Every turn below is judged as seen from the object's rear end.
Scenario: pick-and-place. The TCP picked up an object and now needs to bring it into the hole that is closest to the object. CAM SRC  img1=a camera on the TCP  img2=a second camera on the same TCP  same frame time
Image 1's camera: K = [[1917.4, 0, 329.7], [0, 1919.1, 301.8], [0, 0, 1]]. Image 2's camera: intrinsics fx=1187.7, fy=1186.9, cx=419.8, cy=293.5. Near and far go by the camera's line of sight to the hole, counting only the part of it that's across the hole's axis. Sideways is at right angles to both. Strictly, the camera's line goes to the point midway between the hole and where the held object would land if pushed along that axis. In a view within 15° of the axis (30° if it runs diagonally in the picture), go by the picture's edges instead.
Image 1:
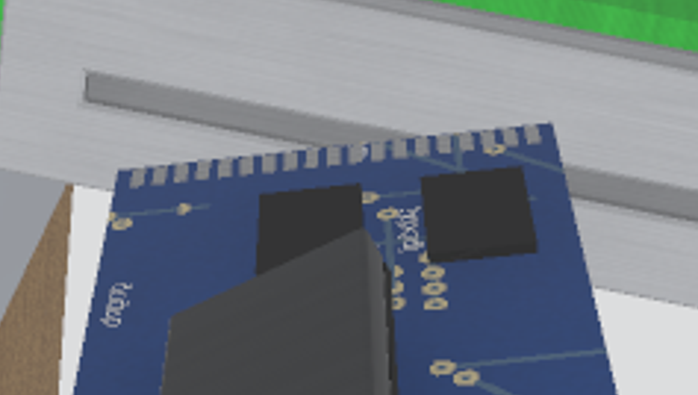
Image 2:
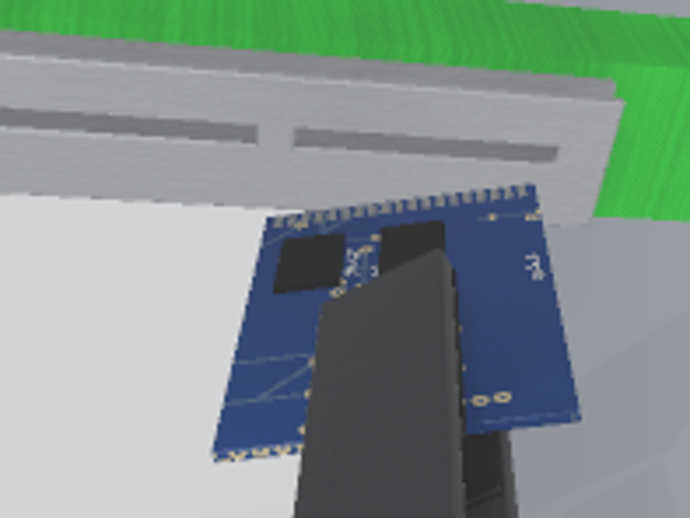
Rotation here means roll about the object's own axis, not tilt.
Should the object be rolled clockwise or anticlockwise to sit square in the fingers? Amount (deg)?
21 degrees anticlockwise
